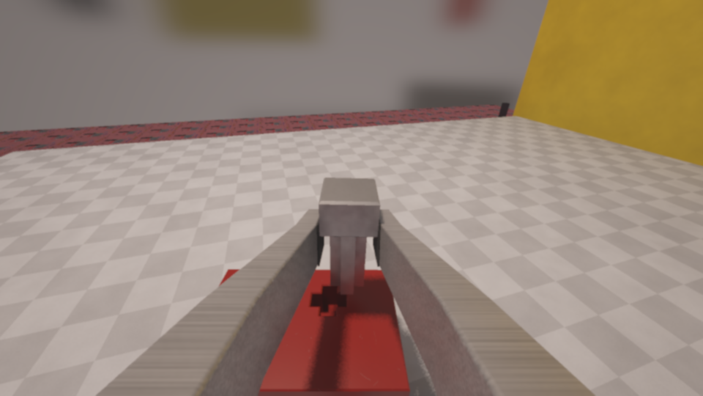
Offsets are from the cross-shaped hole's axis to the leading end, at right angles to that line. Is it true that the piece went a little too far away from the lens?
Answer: Yes
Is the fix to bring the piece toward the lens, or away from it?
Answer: Toward the lens, 2 mm.
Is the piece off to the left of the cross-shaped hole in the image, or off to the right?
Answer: It's off to the right.
